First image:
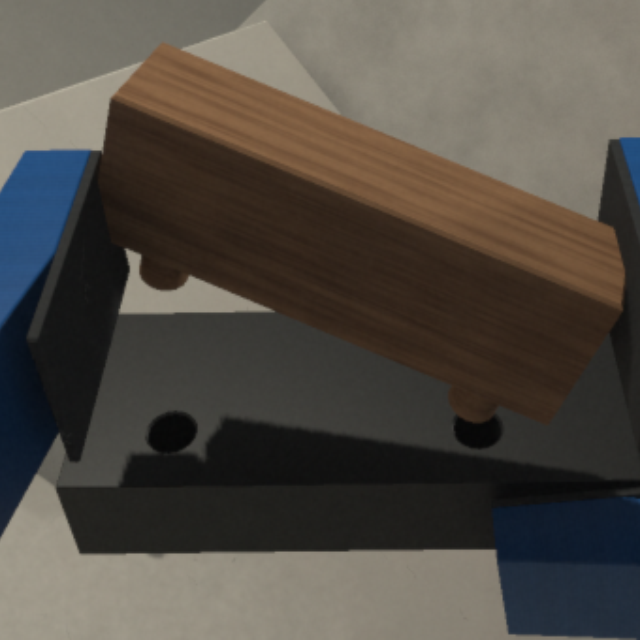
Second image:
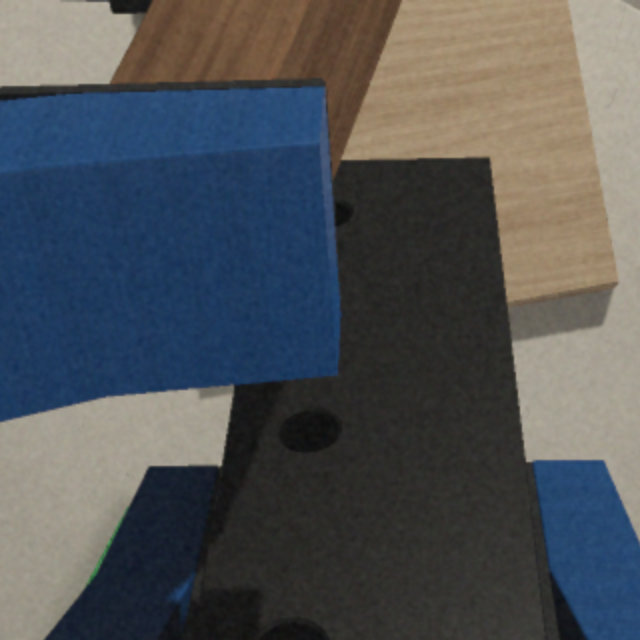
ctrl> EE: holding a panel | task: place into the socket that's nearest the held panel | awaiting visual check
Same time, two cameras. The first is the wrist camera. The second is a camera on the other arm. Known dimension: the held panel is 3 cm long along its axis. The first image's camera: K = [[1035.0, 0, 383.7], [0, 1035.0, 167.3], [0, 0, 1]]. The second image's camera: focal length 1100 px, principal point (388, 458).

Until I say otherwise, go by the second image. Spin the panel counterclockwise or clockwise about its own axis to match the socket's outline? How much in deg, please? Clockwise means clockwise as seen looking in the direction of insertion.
counterclockwise, 15.7°

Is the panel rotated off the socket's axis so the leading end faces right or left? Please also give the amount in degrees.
right, 3.2°

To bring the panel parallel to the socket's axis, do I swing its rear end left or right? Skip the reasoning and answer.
right

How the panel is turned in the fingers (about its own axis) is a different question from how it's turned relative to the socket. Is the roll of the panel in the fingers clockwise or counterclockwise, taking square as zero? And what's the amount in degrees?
clockwise, 16.4°

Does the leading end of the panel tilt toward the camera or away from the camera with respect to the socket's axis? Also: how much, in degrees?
away, 17.3°

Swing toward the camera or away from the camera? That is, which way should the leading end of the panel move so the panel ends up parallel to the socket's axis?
toward

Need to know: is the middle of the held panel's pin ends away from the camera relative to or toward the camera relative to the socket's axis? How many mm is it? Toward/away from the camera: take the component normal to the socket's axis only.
0.0 mm
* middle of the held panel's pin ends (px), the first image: (315, 339)
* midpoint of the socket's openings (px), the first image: (324, 429)
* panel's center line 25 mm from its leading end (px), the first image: (369, 198)
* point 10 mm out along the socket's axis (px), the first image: (319, 382)
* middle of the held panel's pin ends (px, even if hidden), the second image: (306, 171)
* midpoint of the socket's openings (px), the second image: (318, 308)
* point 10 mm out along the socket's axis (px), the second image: (312, 237)
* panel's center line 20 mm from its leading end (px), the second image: (281, 19)
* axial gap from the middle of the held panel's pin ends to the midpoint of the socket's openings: 18.4 mm
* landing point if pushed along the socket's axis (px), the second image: (318, 308)
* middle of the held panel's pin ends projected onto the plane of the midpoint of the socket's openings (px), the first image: (324, 429)

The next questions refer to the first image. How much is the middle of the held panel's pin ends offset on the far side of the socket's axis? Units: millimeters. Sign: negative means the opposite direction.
0.0

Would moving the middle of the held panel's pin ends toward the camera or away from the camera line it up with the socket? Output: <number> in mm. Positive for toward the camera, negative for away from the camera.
0.0
